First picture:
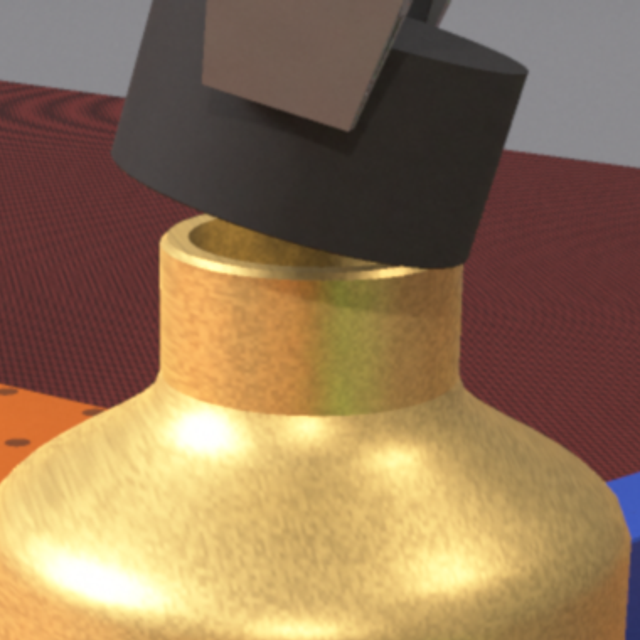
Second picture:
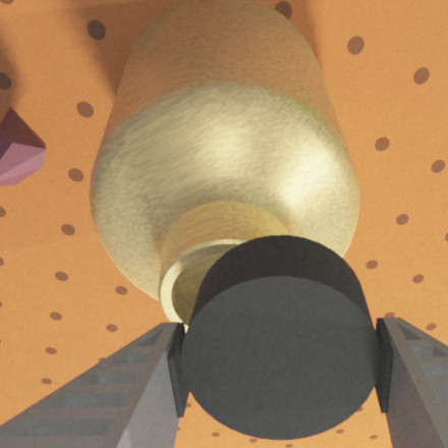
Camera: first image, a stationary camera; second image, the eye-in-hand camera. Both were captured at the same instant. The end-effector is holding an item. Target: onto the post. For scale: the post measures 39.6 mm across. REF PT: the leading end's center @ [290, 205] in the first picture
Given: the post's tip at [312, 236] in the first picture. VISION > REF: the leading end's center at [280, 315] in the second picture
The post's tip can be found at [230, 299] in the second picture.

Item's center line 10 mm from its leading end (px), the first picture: [313, 127]
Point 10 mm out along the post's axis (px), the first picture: [313, 161]
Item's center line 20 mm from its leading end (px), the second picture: [280, 356]
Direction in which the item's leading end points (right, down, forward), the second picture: [0.00, -0.54, 0.84]
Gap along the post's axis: 7.1 mm
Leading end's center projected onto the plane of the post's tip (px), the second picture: [278, 297]
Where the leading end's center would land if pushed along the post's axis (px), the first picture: [289, 261]
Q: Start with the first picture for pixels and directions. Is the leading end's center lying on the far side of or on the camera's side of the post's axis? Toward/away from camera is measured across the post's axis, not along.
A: Camera's side
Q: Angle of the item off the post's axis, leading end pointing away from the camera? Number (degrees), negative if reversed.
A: -1.7
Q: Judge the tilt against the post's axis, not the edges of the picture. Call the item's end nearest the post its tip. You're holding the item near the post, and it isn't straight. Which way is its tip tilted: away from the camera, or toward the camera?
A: toward
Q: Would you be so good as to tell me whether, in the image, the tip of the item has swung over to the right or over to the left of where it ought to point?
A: It has swung 15.6° over to the left.
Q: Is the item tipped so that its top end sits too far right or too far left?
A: right
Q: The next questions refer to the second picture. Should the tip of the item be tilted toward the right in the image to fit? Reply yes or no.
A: no
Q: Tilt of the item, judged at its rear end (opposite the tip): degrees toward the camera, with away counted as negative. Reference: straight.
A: 15.1°
